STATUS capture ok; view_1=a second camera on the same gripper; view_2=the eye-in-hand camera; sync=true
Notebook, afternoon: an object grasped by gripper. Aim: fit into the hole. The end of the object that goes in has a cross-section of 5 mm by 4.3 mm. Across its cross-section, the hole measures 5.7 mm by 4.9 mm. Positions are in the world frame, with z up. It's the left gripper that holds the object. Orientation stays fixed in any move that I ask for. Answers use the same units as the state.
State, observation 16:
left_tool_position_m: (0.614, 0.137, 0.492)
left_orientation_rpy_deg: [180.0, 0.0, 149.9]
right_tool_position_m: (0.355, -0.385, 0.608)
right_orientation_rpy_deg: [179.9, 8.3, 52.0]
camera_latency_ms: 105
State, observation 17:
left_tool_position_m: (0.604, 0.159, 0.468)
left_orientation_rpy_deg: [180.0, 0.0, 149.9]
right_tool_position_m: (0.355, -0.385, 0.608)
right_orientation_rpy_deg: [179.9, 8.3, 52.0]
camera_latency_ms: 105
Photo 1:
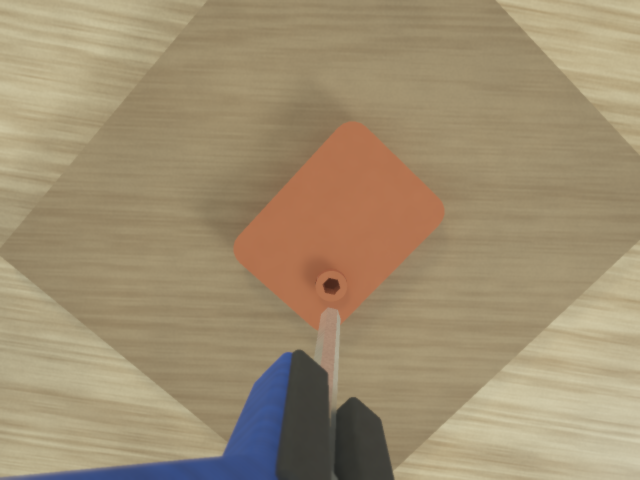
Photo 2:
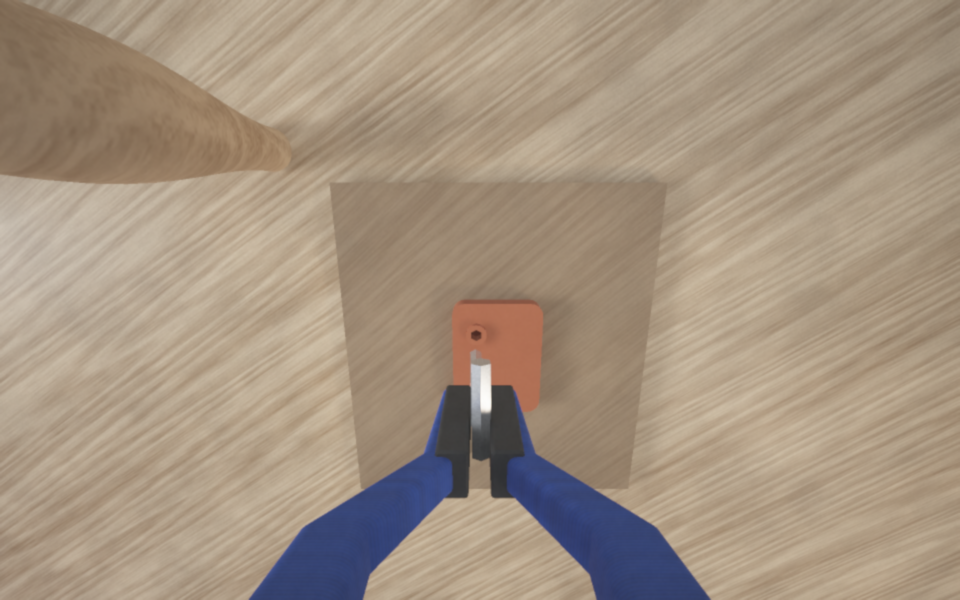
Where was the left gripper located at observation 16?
(0.614, 0.137, 0.492)

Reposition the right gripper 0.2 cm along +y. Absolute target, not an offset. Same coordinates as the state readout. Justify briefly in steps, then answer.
Now at (0.355, -0.385, 0.608)
Move by (0.000, 0.002, 0.000)
x: 0.355 + 0.000 = 0.355
y: -0.385 + 0.002 = -0.383
z: 0.608 + 0.000 = 0.608
So: (0.355, -0.383, 0.608)

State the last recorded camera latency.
105 ms
